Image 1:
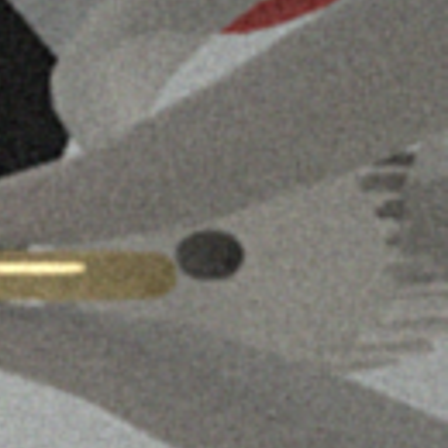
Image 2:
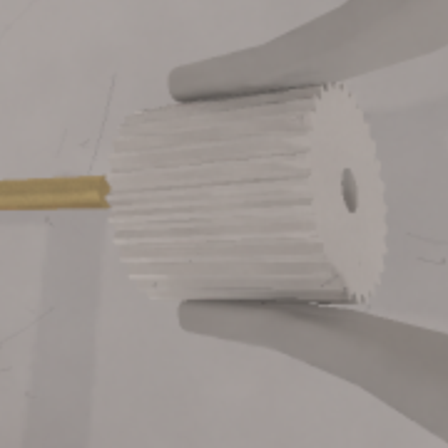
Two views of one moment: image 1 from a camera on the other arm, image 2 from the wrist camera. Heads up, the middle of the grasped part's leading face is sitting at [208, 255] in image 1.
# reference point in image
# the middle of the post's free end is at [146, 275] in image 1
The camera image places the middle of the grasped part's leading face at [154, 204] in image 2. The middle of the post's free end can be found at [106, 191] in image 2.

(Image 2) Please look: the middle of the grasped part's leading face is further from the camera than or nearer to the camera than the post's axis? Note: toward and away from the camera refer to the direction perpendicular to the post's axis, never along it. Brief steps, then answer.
Image 2: leading end at [154, 204], post at [106, 191]
Image 1: leading end at [208, 255], post at [146, 275]
Let g be the gap along the axis, d the offset away from image 2's camera, and s the offset downward in image 2
s ≈ 2.2 mm
In image 2 it looks 6.2 mm out along the axis: 0.92 g + 0.39 d = 6.2
In image 1 it looks -2.3 mm across the axis (down is positive): 0.96 d - 0.27 s = -2.3
Solving: g = 7.5 mm, d = -1.8 mm
Answer: Nearer
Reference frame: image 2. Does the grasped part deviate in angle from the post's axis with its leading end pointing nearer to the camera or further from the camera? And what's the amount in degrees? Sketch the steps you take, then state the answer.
If it were straight, the grasped part would be seen about 70° from end-on
It's seen about 67° from end-on
Its back end leans 70 - 67 = 3° nearer to the camera, so its leading end points further from the camera
Answer: Further, 3°
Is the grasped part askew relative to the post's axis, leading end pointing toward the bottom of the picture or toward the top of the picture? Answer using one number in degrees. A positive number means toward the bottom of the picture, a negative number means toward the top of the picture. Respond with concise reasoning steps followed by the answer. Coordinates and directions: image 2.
Leading end at [154, 204]
20 mm back along its center line: [322, 192]
If it were straight, that would be at [325, 201]
The difference has a component of 8.6 px toward the top of the picture
At about 7.51 px/mm, that's 8.6 / 7.51 = 1.1 mm
Its back end leans asin(1.1 / 20) = 3° that way, so its leading end points toward the bottom of the picture
Answer: 3
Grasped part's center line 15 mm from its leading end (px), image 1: [279, 253]
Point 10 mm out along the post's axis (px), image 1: [204, 275]
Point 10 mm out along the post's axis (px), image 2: [177, 189]
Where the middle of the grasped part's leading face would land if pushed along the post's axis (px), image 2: [102, 205]
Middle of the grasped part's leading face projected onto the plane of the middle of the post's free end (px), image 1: [165, 255]
